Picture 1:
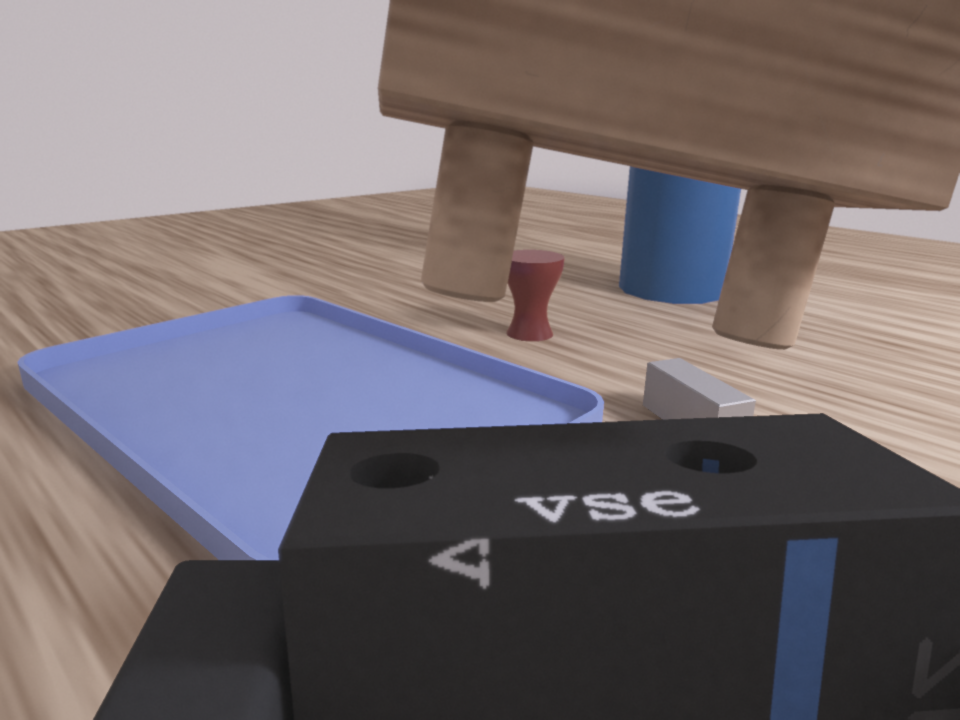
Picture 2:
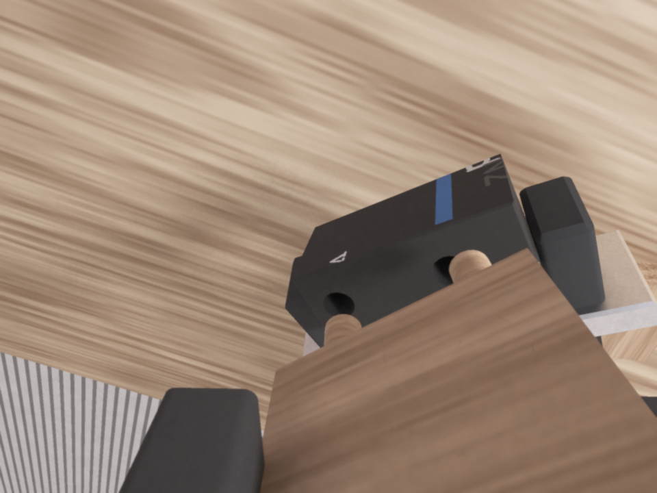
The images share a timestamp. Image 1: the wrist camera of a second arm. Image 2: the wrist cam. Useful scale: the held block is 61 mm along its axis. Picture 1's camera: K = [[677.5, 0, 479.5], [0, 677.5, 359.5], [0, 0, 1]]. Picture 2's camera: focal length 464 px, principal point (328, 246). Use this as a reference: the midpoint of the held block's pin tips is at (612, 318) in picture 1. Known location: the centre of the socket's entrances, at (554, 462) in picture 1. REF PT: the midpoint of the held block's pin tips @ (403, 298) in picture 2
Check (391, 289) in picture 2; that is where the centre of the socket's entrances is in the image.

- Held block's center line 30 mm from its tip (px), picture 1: (682, 7)
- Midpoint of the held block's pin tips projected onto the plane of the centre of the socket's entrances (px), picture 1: (608, 440)
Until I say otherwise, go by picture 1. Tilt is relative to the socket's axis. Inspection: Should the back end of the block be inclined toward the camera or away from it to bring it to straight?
The back end should be inclined 2.6° toward the camera.
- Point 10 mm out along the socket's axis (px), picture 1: (555, 365)
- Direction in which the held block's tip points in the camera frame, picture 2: [0.03, -0.45, 0.89]
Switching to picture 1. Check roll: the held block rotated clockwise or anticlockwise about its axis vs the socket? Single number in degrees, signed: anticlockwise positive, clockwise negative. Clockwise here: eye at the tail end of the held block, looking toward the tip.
3.8
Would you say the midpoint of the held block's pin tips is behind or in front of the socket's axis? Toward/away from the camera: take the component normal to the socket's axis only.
Behind
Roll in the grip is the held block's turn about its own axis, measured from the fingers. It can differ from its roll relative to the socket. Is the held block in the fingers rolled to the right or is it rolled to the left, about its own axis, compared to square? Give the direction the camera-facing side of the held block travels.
Right
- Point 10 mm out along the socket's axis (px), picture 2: (387, 314)
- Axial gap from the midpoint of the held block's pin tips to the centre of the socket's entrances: 13.4 mm
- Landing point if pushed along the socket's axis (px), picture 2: (407, 264)
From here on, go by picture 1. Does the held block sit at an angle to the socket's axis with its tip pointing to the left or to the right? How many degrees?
Left, 11.0°
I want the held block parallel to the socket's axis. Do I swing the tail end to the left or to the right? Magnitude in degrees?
Left, 11.0°
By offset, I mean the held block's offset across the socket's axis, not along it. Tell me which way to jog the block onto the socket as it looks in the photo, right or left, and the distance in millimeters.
Left, 5.5 millimeters
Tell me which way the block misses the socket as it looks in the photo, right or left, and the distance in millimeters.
Right, 5.5 millimeters
